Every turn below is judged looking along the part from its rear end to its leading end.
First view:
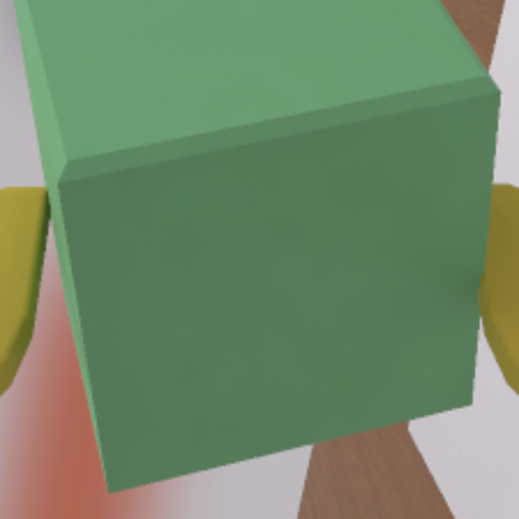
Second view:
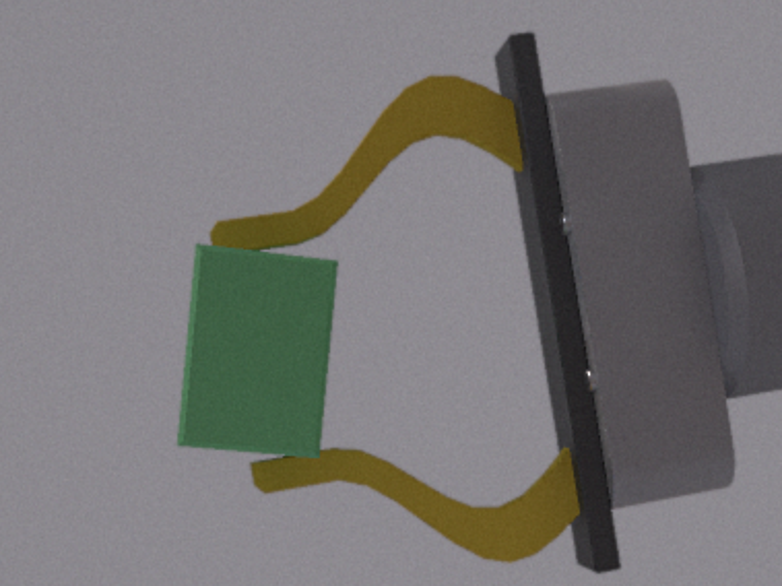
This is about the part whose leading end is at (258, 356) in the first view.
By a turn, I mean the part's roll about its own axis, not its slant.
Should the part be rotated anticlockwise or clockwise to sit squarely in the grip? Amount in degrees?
clockwise, 15.1°
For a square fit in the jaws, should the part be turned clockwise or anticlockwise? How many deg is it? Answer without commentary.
clockwise, 15.1°
